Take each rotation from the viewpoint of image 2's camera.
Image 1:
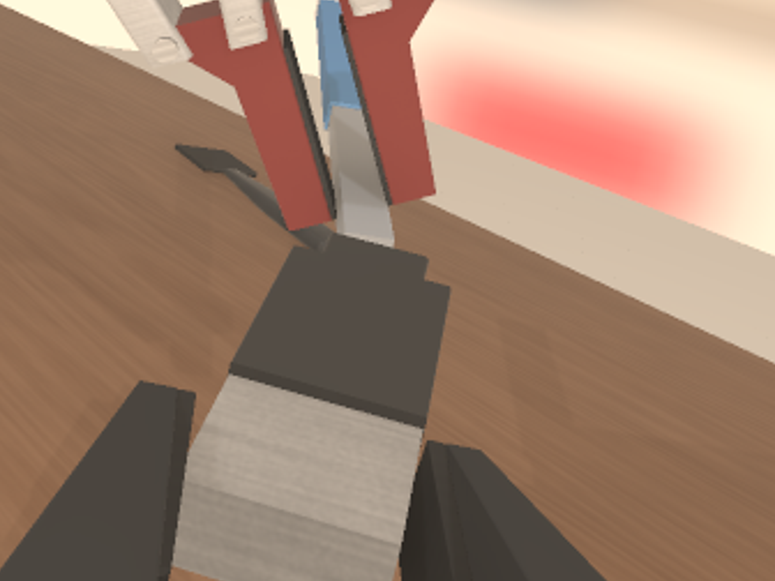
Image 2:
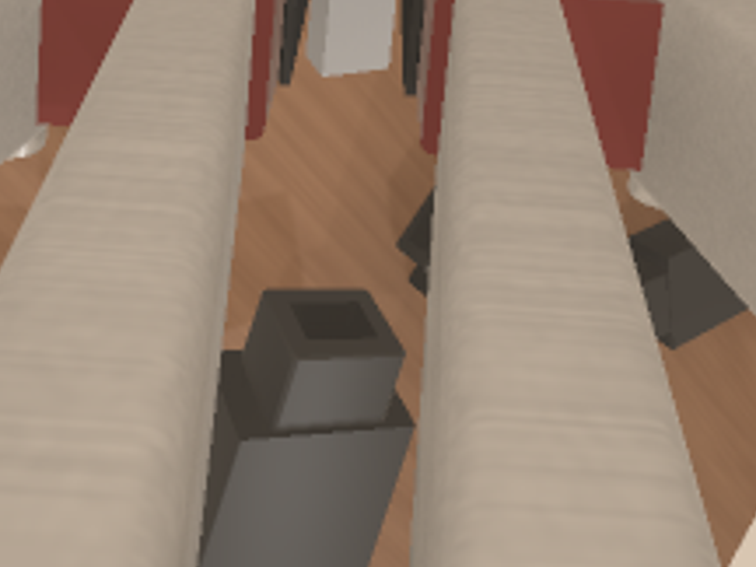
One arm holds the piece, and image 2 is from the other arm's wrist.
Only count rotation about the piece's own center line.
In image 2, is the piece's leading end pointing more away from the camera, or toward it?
Toward

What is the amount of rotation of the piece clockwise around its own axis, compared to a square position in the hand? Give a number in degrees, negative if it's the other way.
4.6
